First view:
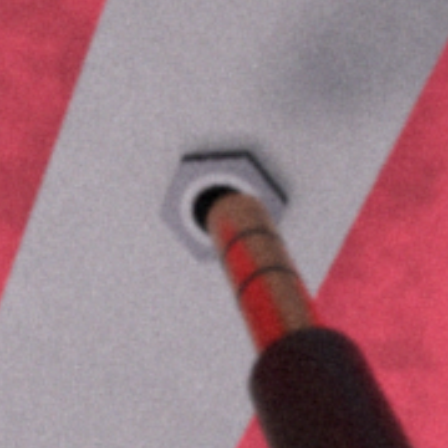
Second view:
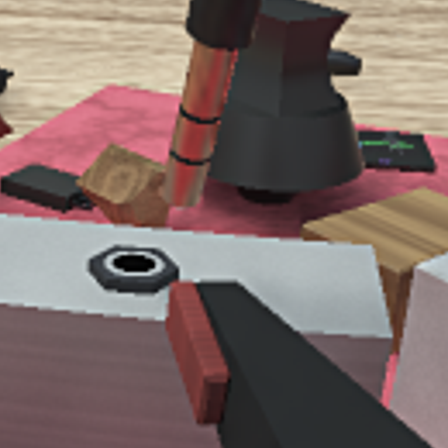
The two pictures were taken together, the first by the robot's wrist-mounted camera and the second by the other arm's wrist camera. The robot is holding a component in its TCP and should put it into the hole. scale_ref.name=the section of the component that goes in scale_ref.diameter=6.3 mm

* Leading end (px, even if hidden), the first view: [237, 218]
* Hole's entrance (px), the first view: [222, 212]
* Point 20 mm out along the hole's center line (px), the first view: [196, 305]
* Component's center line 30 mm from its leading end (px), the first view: [307, 378]
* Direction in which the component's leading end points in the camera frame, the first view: [-0.30, -0.50, 0.81]
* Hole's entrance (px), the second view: [134, 263]
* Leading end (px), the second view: [179, 199]
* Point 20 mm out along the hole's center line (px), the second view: [141, 145]
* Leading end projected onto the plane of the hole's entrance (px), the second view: [173, 269]
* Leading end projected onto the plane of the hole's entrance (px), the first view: [249, 167]
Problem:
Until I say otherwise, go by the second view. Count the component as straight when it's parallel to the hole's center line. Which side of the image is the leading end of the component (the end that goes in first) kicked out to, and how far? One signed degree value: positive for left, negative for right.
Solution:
7°
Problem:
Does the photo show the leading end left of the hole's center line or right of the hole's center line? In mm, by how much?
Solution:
Right, 6.3 mm
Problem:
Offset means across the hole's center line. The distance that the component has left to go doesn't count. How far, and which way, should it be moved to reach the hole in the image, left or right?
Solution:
6.3 mm left
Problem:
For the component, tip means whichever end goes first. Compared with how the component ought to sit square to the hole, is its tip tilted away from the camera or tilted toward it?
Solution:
Away from the camera
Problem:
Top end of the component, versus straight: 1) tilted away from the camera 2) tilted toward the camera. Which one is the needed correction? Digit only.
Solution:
1
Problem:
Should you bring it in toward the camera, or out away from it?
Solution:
Out away from it
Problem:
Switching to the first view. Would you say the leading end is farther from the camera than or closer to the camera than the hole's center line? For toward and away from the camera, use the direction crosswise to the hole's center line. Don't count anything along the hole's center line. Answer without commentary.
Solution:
Closer
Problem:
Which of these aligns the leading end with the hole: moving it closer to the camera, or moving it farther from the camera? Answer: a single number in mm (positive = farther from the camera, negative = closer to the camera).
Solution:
6.2
